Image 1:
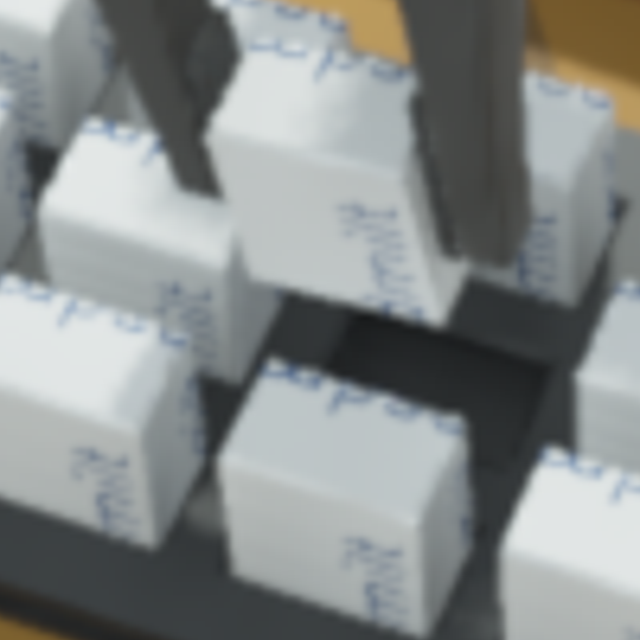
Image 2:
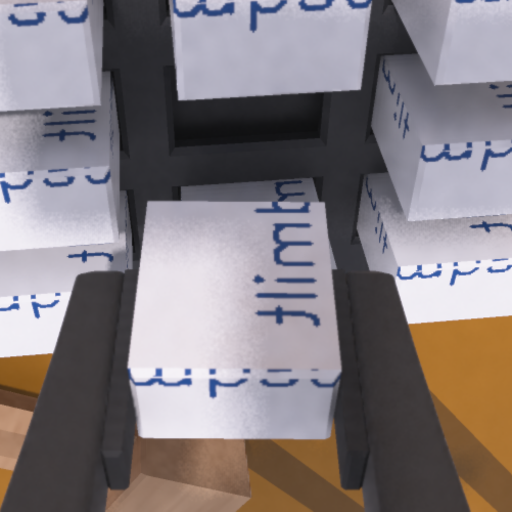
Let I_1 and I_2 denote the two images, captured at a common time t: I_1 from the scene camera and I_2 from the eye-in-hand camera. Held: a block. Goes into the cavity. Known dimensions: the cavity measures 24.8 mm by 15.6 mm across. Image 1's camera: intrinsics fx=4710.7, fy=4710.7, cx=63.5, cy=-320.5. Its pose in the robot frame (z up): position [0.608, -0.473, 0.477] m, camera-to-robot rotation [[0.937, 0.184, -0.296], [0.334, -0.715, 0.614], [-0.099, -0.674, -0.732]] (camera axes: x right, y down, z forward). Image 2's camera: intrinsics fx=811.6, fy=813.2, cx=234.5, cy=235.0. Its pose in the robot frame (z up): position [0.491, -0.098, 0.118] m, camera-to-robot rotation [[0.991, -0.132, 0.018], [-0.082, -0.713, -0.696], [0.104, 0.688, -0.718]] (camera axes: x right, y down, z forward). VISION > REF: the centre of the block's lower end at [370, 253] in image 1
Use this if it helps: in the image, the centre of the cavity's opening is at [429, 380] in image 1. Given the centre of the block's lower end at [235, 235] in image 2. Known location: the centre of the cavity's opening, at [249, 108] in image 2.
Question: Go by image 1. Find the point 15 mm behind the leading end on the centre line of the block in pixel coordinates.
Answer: [347, 175]
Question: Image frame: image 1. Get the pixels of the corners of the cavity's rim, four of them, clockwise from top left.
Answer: [356, 299], [551, 359], [504, 464], [307, 401]
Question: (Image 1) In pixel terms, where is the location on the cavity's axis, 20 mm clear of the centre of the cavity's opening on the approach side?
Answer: [421, 282]
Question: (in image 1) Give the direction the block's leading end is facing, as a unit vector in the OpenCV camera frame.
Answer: [0.21, 0.67, 0.71]
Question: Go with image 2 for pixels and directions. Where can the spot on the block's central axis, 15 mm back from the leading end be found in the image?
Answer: [235, 319]
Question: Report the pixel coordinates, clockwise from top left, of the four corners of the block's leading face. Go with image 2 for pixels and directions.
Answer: [154, 201], [318, 202], [311, 266], [160, 265]
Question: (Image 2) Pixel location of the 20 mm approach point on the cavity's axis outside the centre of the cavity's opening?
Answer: [265, 187]
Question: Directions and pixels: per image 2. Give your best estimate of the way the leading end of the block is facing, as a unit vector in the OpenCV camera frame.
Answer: [0.01, -0.72, 0.70]
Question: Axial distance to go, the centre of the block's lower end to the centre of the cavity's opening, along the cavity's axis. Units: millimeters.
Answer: 26.7 mm
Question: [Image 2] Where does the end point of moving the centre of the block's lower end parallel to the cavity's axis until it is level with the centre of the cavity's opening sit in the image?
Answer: [218, 123]
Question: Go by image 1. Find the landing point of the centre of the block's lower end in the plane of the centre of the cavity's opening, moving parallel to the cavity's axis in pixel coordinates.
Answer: [381, 385]
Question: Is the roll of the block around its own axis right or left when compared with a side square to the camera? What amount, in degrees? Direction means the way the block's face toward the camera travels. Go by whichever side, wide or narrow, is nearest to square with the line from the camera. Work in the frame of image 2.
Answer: 0 degrees
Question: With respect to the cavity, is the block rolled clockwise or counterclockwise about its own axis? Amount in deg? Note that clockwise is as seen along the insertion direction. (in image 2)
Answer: 0 degrees
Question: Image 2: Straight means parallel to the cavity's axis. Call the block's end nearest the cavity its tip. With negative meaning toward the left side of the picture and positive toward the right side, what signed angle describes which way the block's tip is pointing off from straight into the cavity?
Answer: +7°
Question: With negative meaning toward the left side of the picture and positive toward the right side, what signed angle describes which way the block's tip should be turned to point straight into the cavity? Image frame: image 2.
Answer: -7°
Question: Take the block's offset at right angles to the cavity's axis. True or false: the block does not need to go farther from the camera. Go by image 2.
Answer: True
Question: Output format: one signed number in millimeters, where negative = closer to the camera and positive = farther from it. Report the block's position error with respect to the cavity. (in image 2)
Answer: 1.9
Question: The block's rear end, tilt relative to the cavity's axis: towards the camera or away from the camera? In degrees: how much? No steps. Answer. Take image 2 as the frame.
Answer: 1 degree away
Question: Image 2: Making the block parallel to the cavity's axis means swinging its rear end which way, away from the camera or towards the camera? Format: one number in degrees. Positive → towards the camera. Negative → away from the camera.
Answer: +1
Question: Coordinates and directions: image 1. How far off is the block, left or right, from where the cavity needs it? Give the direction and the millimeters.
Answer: 5.6 mm left
